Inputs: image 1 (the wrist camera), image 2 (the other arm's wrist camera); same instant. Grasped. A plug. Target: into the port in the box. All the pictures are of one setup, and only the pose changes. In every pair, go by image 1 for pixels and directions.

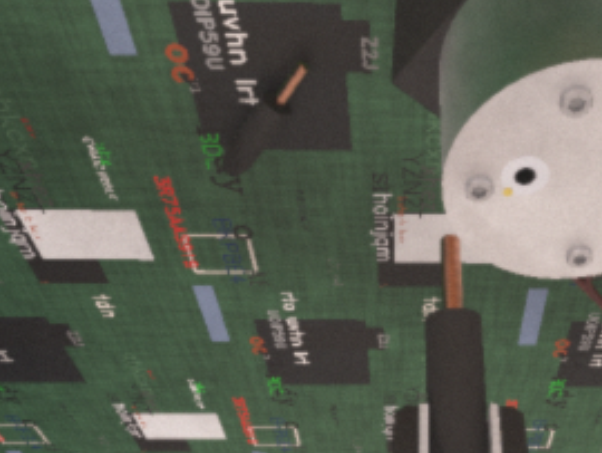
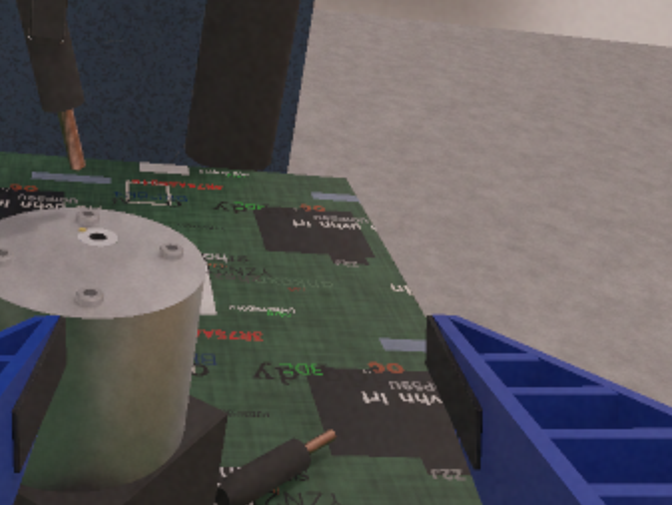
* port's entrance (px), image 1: (525,176)
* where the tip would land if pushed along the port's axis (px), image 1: (448,199)
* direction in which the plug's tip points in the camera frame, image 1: [-0.02, -0.91, 0.41]

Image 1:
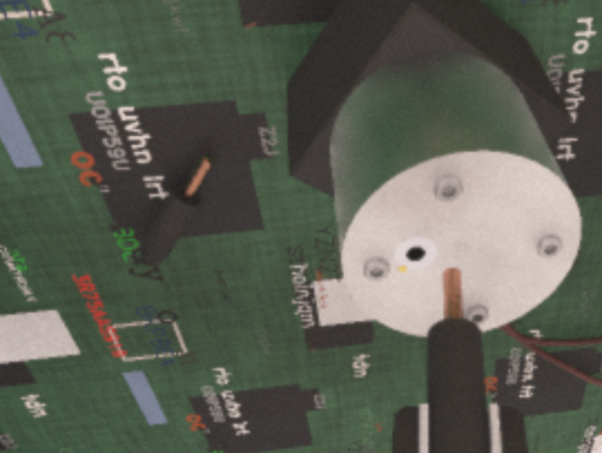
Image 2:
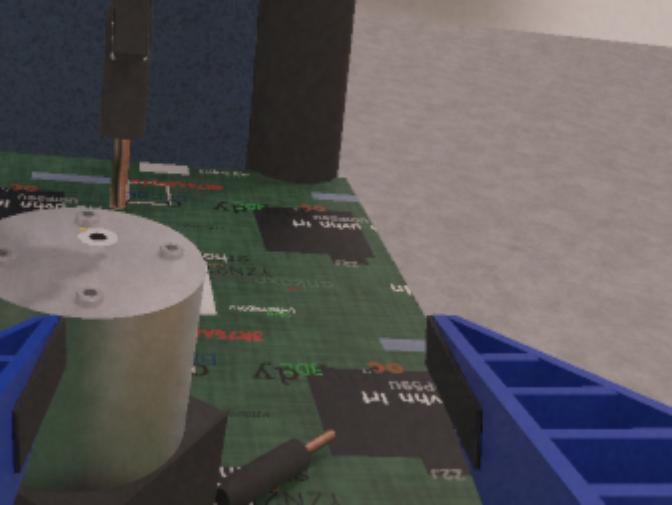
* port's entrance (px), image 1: (415,253)
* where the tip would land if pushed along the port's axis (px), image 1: (442,238)
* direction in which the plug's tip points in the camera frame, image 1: [0.00, -0.74, 0.67]
